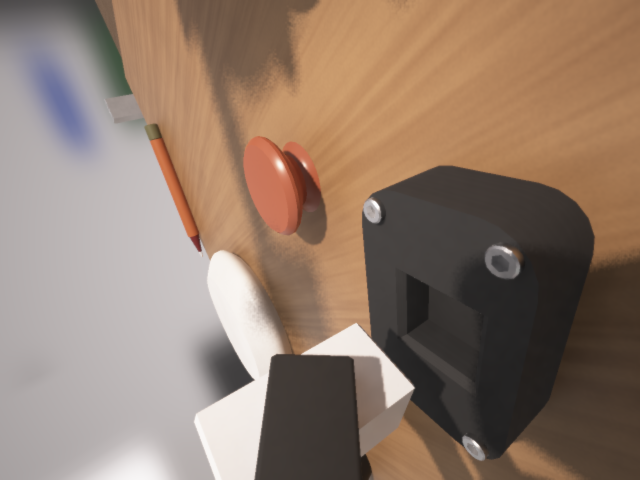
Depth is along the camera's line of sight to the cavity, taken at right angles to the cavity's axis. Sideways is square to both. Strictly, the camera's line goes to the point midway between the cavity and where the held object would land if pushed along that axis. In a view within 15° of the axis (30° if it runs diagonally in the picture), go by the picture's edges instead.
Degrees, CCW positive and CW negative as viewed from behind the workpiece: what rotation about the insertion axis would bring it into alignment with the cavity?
14°
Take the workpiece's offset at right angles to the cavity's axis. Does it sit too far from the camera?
Yes.
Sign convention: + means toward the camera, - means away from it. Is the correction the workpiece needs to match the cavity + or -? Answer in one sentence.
The correction is +.
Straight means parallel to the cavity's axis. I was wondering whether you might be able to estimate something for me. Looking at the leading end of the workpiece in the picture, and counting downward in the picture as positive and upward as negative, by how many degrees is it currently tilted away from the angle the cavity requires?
+2°
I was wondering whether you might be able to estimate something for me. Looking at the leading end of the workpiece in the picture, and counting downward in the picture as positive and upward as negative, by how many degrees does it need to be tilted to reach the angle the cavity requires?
-2°
